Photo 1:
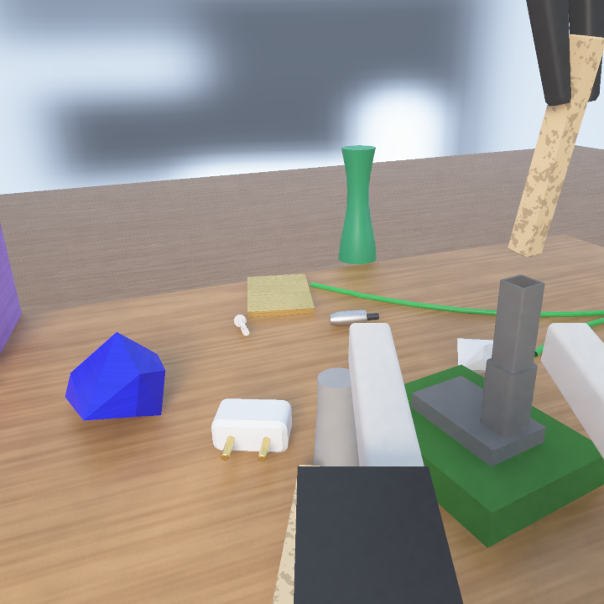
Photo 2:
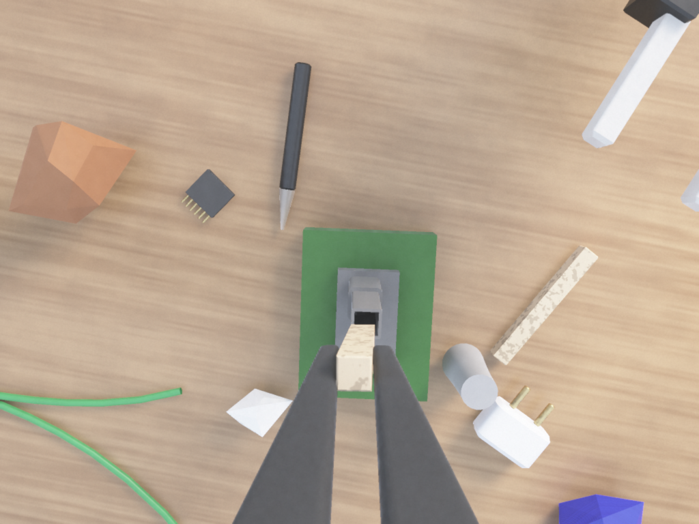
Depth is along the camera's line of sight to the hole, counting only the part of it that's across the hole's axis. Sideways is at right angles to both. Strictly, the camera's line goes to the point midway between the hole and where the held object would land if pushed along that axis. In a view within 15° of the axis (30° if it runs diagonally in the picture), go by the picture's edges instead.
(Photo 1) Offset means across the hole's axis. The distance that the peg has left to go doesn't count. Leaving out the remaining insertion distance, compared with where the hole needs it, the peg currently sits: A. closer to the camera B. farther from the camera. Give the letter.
B
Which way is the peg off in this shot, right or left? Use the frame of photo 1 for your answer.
It's off to the left.
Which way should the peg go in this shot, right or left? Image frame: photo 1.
It should go right.
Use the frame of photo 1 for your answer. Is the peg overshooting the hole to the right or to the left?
left
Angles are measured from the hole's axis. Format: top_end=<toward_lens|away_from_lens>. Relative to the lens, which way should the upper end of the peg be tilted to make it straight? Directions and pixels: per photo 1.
top_end=away_from_lens
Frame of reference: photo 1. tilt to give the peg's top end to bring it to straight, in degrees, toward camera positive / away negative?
-3.1°
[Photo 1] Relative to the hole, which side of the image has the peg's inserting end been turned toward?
Left
